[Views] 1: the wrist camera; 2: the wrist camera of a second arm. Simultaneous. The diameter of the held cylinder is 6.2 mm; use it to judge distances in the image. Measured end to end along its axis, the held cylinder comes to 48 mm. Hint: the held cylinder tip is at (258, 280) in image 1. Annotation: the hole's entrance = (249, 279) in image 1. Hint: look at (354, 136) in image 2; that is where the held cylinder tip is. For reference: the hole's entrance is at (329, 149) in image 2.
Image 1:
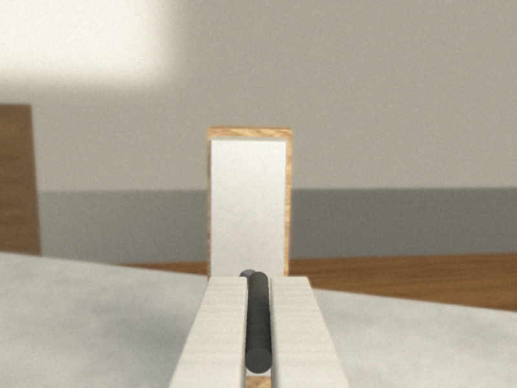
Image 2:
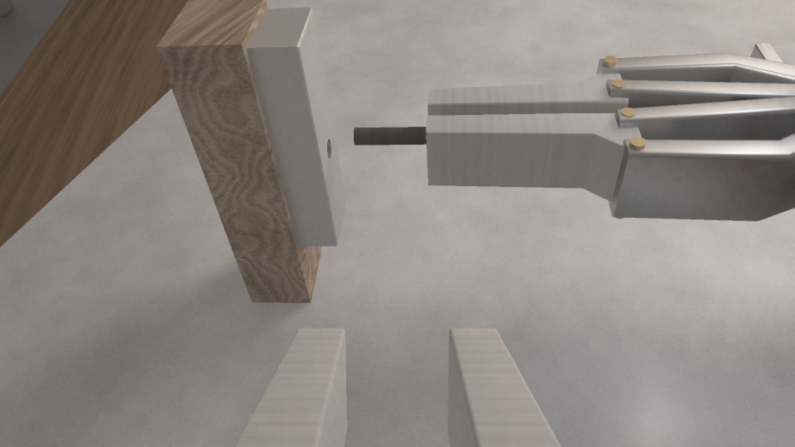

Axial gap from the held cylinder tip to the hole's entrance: 9 mm
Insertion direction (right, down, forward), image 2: [-1.00, 0.00, 0.10]
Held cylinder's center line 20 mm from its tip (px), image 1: (258, 306)
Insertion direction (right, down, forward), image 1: [0.00, -0.18, 0.98]
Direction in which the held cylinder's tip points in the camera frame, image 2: [-1.00, 0.00, 0.10]

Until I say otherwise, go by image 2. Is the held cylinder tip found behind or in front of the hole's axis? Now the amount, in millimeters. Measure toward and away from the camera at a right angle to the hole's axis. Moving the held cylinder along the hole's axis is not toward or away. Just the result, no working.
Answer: Behind, 1 mm
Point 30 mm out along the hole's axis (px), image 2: (413, 148)
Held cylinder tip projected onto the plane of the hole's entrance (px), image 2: (329, 136)

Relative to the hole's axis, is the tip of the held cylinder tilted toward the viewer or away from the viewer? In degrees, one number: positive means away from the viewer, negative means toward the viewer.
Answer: 0
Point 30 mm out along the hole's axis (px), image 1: (247, 318)
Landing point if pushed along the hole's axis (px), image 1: (258, 270)
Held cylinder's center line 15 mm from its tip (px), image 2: (397, 136)
